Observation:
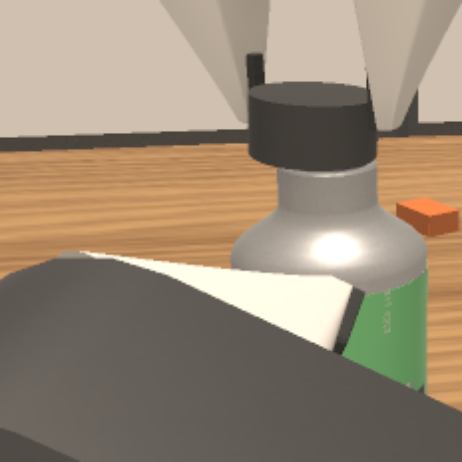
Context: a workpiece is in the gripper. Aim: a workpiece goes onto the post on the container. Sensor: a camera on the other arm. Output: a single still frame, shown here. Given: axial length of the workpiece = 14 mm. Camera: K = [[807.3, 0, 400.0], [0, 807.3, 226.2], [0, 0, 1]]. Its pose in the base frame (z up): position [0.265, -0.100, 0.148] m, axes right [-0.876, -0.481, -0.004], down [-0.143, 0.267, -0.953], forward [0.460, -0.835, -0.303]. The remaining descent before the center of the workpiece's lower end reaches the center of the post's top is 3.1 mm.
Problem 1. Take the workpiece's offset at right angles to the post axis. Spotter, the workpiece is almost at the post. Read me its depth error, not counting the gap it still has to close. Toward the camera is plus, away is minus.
+4 mm
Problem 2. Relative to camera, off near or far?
Near
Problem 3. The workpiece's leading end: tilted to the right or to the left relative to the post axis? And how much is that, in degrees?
3° left
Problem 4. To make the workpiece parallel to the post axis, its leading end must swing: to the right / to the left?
right
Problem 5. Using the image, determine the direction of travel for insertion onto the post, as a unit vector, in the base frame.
[0.00, 0.00, -1.00]
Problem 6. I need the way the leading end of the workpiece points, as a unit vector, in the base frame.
[0.07, -0.01, -1.00]
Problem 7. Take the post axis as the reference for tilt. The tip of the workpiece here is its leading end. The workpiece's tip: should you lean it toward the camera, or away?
toward
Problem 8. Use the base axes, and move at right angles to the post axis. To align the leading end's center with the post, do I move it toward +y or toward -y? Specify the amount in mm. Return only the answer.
5 mm -y
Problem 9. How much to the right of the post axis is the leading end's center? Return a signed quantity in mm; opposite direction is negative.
-3
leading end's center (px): (313, 153)
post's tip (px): (327, 162)
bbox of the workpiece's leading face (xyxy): [248, 138, 376, 171]
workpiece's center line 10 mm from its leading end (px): (313, 111)
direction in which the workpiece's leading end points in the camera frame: [-0.05, 0.94, 0.34]
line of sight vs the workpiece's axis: 75°
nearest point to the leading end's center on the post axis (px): (326, 149)
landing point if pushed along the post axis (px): (313, 166)
